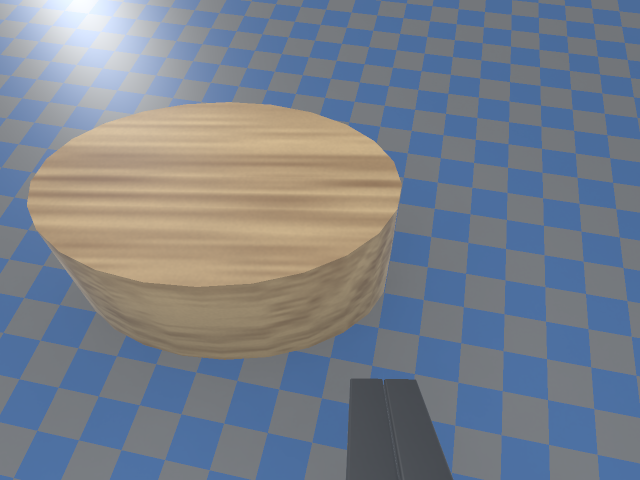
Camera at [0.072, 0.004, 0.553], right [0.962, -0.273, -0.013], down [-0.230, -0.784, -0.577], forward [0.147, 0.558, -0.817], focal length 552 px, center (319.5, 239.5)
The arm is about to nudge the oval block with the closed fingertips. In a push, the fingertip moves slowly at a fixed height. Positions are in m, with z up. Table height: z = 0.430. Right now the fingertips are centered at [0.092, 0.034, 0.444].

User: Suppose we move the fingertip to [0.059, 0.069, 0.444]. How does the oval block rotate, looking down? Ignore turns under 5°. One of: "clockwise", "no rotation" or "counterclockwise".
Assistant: clockwise
